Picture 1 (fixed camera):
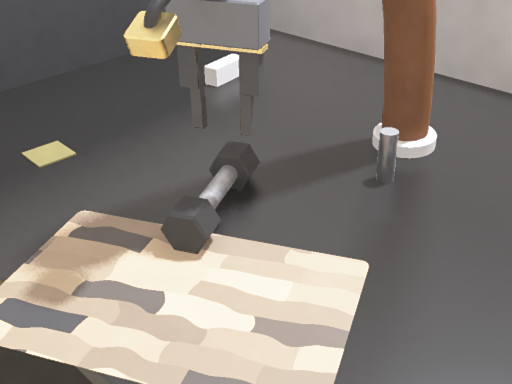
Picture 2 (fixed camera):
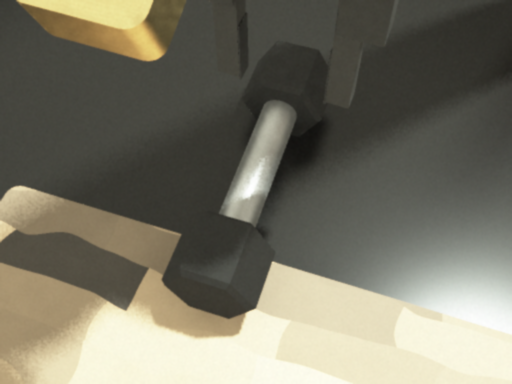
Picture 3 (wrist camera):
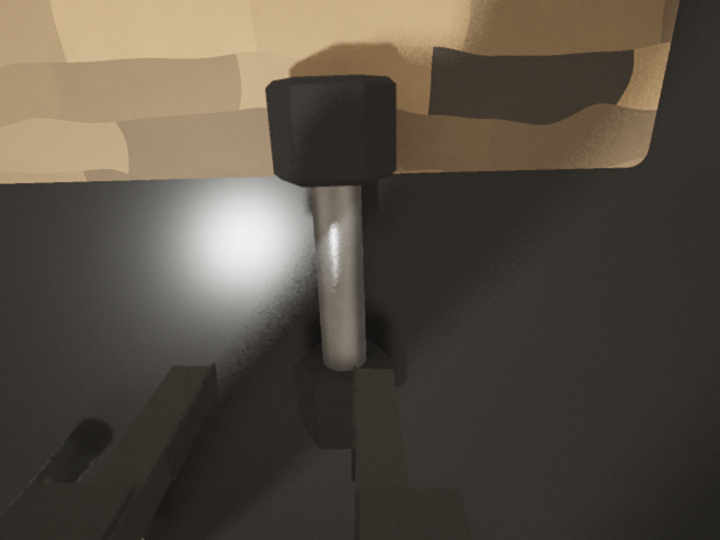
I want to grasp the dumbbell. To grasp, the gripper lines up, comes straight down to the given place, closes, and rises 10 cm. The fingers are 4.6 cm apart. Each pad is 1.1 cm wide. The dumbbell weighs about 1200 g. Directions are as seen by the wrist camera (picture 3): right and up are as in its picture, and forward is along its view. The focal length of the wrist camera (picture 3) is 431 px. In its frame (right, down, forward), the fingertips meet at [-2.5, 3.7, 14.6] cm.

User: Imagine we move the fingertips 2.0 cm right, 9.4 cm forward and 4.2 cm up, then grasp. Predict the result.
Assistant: It's held firmly, and lifts cleanly.

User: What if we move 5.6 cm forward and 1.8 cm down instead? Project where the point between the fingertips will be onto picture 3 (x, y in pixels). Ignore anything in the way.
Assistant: [306, 387]

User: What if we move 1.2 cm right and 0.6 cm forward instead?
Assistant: [322, 374]

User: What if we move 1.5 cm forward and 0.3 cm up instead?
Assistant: [292, 360]

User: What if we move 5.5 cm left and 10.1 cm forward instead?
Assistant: [219, 334]
